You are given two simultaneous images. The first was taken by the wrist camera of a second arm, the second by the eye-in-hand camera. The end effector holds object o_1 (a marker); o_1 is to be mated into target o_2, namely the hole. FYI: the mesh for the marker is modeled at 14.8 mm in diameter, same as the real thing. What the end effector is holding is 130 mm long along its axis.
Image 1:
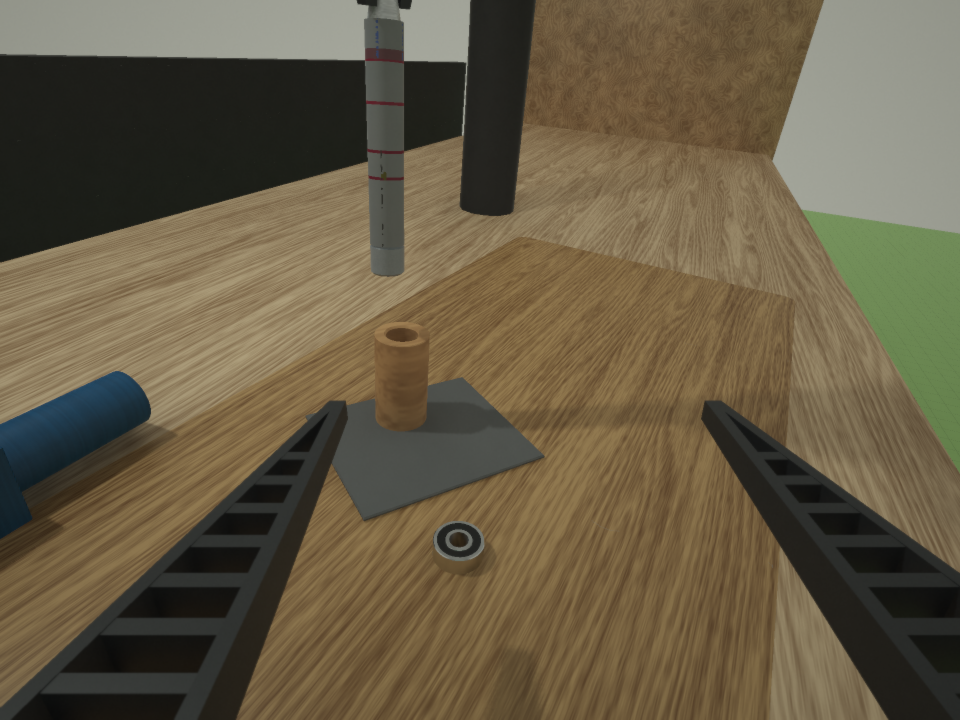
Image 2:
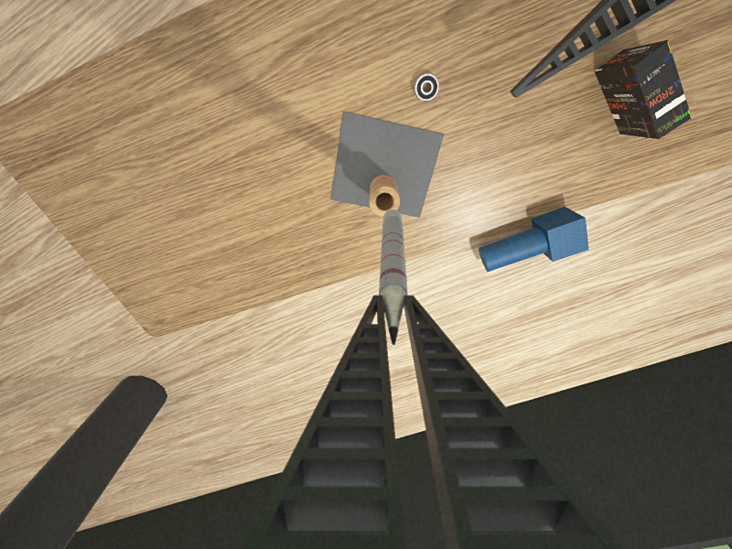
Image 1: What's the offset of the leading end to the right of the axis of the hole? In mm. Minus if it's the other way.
-6.8
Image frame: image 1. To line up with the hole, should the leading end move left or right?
right
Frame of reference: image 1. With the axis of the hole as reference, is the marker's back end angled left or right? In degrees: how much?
left, 0.8°
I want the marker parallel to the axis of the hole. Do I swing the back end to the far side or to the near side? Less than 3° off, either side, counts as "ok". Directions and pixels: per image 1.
near side
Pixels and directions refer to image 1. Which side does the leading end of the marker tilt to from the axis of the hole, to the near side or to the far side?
near side
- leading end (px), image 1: (387, 272)
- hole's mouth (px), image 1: (402, 333)
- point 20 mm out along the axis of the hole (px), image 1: (402, 294)
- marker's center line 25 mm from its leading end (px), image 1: (386, 215)
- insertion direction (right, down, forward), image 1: [-0.08, 0.87, 0.49]
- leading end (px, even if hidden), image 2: (392, 218)
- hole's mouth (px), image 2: (384, 202)
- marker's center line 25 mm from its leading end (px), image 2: (392, 232)
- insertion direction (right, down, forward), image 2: [0.02, -0.47, 0.88]
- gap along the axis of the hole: 30.2 mm
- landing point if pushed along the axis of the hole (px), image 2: (391, 206)
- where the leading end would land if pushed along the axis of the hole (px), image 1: (387, 333)
